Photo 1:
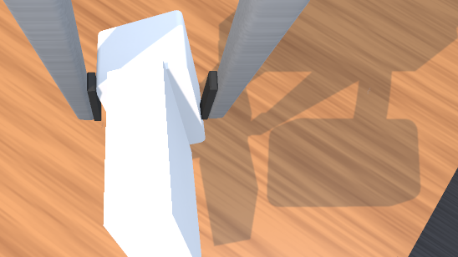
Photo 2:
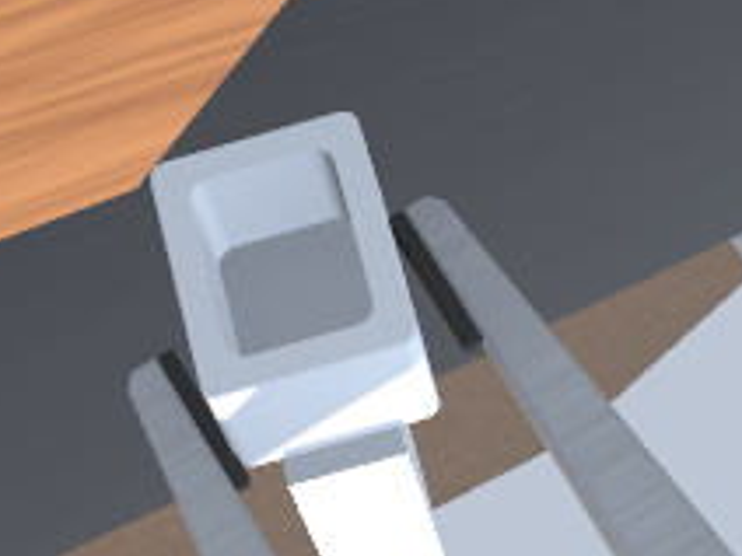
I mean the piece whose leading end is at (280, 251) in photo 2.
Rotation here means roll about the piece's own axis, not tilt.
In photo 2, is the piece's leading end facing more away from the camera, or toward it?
toward
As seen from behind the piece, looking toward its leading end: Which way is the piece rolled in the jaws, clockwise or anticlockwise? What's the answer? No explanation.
anticlockwise
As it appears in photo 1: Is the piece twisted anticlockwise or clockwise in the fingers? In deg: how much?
17° anticlockwise
